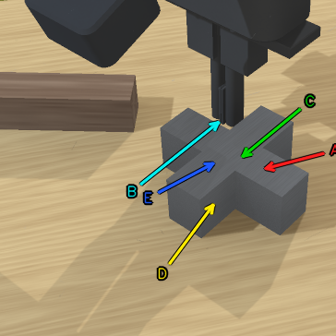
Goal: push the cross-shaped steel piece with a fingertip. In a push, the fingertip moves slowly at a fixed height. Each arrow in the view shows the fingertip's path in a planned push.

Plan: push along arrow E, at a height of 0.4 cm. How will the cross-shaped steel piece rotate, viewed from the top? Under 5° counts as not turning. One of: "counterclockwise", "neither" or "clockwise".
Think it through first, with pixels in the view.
The push goes from [159, 192] to [212, 163].
In the view, it goes mostly right.
The center of mass is at [232, 169]. Projected to the push's height, it's at [232, 181].
The push's line passes above the center of mass.
Pushing right, above the center of mass, turns it clockwise.
Answer: clockwise
